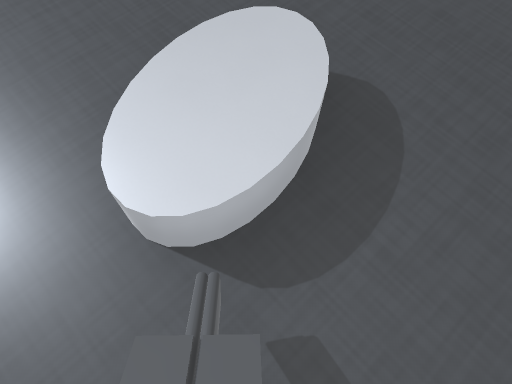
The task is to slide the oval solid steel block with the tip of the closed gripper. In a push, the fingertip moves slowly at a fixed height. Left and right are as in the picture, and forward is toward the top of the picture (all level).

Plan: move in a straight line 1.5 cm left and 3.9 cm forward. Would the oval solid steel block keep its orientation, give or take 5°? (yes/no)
no

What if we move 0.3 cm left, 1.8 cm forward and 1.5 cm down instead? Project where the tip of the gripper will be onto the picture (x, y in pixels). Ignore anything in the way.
[206, 247]

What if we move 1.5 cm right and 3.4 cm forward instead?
[257, 189]

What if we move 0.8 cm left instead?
[181, 288]
